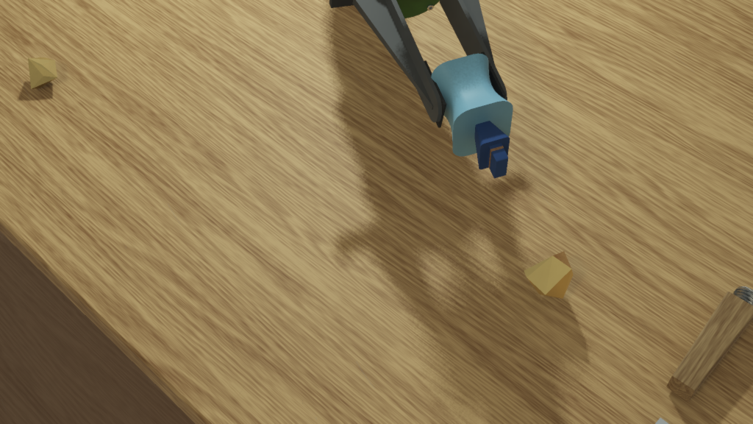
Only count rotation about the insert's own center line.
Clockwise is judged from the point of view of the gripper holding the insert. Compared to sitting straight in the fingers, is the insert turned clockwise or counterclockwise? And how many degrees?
9° clockwise

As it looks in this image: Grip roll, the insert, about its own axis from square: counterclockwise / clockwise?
counterclockwise
